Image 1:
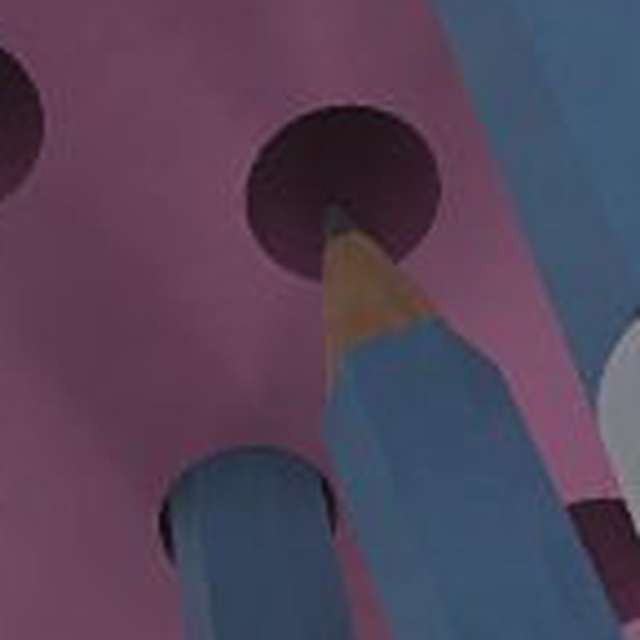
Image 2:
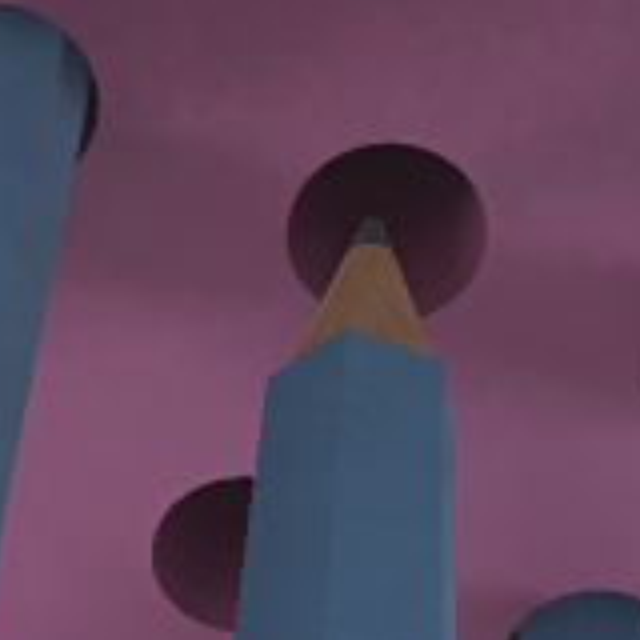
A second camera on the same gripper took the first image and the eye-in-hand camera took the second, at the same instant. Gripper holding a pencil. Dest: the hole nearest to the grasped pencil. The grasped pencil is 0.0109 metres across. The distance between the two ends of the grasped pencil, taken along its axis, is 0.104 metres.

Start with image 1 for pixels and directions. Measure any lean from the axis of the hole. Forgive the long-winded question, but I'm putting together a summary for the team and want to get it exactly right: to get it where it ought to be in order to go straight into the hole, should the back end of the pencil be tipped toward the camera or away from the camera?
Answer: Toward

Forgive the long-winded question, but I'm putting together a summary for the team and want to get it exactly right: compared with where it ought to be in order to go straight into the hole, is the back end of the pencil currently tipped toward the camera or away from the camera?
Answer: Away

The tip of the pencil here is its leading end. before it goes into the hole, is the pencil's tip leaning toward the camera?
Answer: yes

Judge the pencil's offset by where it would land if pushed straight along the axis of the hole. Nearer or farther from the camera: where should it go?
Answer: nearer

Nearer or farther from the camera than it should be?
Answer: farther

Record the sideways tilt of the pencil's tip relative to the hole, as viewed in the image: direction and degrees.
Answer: Left, 4°

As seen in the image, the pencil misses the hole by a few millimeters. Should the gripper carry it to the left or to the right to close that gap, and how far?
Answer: To the right, 0.9 mm

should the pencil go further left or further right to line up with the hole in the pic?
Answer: further right
